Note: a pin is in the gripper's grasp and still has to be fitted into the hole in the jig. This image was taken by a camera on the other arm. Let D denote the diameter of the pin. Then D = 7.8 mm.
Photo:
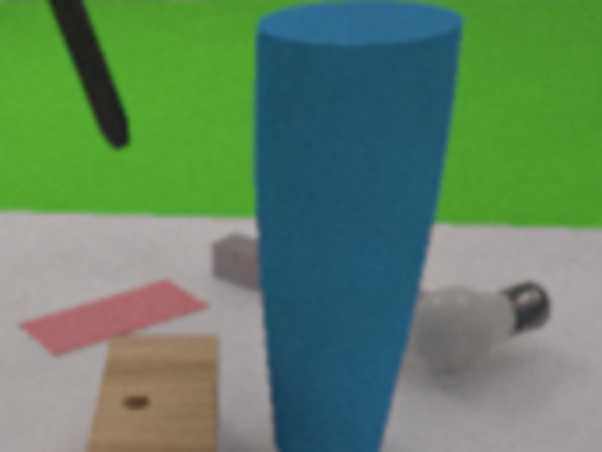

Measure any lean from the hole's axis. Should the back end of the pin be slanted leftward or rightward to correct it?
It should be slanted rightward.

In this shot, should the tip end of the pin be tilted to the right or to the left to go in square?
It should be tilted to the left.

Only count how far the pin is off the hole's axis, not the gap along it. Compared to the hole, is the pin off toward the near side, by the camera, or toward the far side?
Toward the far side, 3.6 mm.
